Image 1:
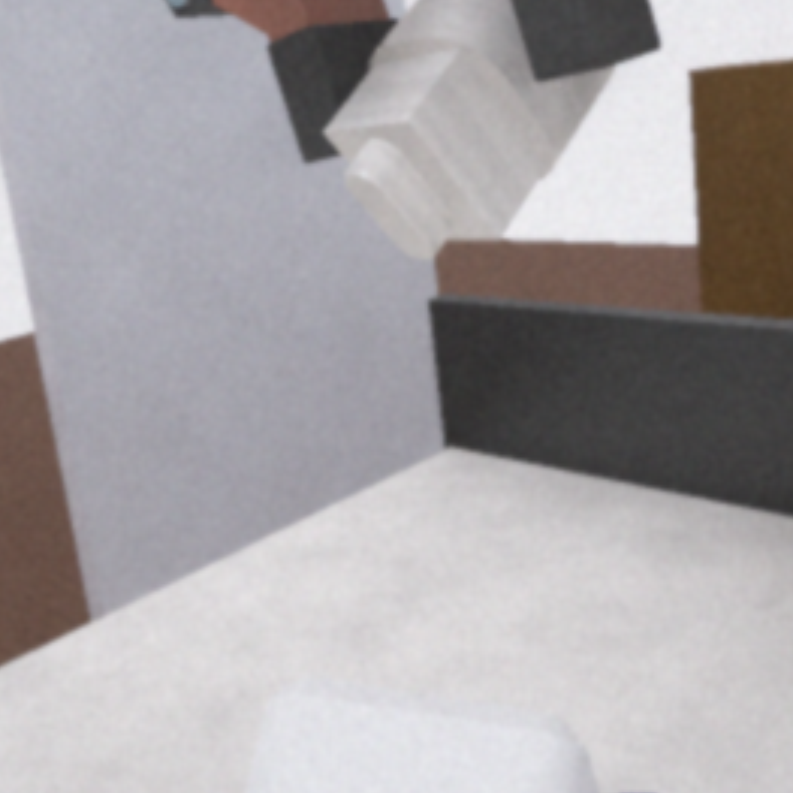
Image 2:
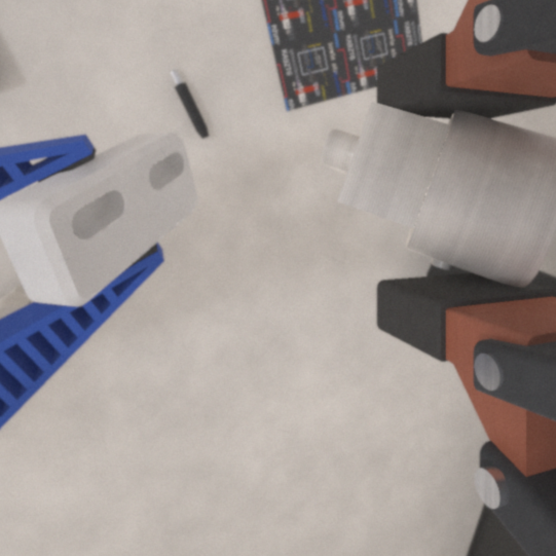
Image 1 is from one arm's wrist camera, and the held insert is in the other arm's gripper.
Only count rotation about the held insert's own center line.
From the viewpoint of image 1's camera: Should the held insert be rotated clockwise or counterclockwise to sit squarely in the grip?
clockwise
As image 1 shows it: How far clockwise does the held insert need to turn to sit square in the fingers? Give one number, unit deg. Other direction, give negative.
2.1
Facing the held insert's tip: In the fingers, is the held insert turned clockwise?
no
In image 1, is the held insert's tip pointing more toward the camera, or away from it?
toward
